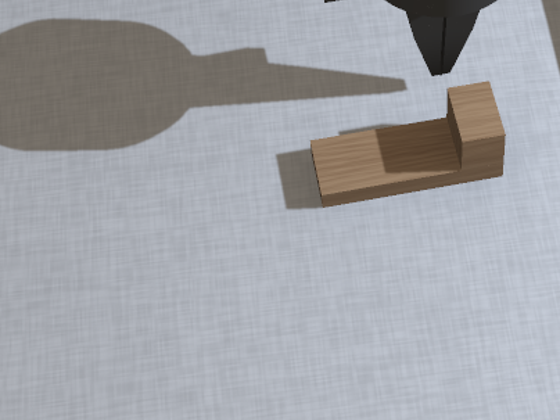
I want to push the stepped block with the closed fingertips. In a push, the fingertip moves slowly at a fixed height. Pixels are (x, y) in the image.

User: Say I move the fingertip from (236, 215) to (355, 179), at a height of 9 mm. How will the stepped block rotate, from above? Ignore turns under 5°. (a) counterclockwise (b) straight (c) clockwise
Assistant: b
